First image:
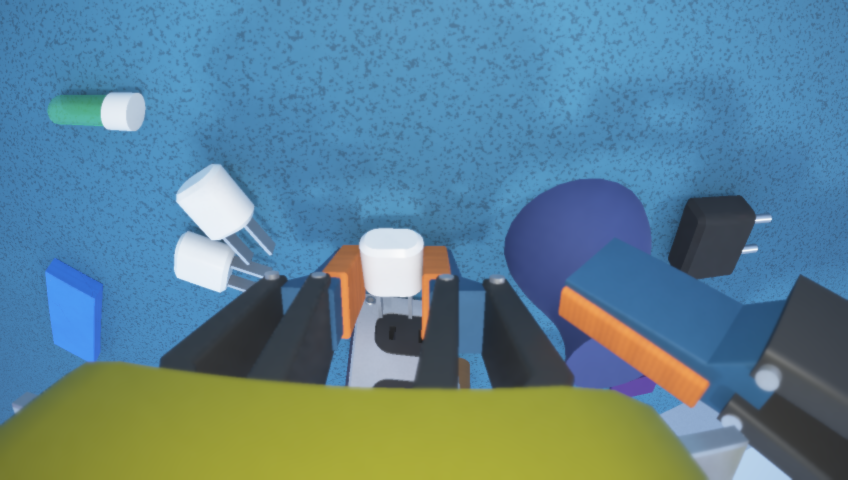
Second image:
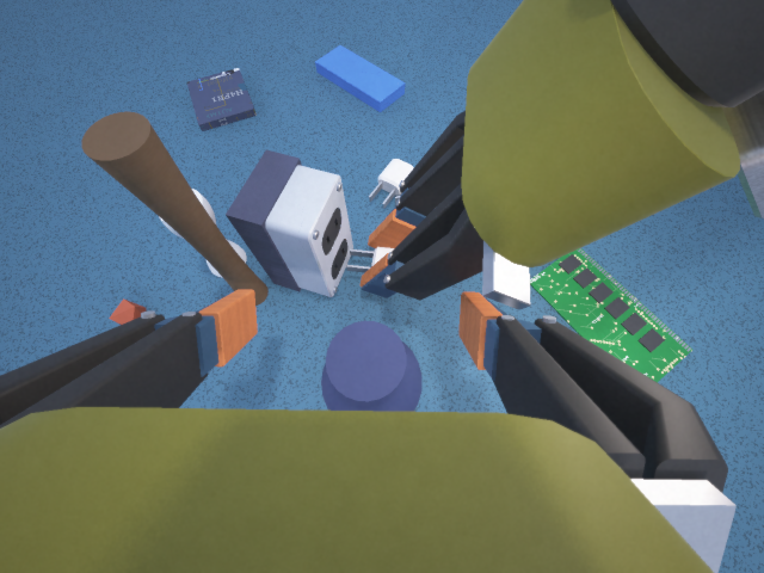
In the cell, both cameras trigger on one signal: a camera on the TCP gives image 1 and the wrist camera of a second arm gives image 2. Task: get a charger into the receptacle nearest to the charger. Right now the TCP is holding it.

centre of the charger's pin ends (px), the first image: (395, 313)
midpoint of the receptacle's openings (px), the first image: (407, 334)
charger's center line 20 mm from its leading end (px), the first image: (393, 281)
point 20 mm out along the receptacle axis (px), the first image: (415, 304)
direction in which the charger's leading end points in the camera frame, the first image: [0.00, 0.75, 0.66]
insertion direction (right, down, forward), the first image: [-0.19, 0.74, 0.64]
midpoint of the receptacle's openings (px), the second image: (339, 259)
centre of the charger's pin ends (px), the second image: (348, 259)
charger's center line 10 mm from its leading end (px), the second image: (362, 261)
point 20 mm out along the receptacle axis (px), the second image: (367, 267)
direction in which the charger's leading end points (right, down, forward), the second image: [-0.99, -0.11, 0.09]
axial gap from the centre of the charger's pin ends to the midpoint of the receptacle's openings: 3.1 mm
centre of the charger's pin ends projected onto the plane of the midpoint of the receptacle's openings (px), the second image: (344, 258)
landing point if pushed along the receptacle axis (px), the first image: (394, 317)

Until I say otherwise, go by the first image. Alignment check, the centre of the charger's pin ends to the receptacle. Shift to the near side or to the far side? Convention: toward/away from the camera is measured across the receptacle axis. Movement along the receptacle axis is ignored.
near side

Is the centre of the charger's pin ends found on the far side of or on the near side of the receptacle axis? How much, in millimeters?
7.3 mm to the far side

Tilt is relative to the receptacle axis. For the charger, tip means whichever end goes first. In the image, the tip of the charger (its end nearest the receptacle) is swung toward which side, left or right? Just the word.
right

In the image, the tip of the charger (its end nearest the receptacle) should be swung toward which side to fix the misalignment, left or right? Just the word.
left

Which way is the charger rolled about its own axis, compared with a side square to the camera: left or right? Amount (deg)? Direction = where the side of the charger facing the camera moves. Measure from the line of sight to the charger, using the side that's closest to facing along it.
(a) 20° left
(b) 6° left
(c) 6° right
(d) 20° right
b

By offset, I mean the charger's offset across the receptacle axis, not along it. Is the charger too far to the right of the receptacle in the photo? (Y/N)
N

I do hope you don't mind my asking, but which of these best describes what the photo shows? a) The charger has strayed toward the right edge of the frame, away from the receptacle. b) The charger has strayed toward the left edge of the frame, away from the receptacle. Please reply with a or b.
b

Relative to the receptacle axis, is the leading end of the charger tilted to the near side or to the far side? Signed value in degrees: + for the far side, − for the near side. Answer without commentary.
2
